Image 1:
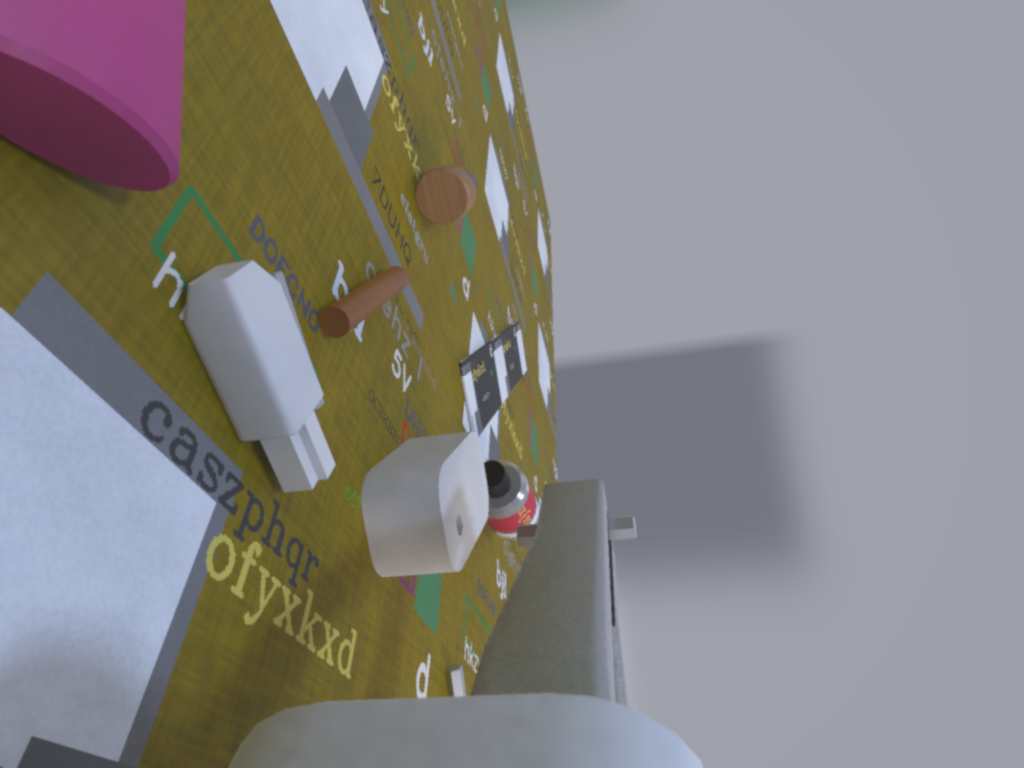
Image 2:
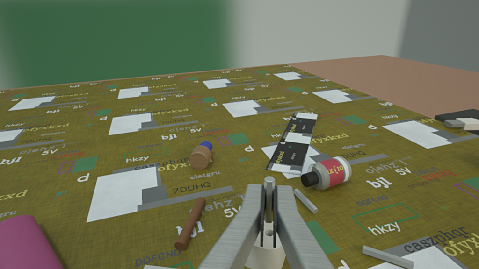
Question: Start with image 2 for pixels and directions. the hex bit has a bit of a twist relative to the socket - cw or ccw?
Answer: ccw
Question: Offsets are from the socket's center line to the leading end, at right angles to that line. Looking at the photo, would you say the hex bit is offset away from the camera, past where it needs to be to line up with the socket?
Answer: No
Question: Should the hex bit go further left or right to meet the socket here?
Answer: right
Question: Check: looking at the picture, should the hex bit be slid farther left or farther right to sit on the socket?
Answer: Farther right
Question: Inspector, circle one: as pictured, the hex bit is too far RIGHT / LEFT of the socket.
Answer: Left
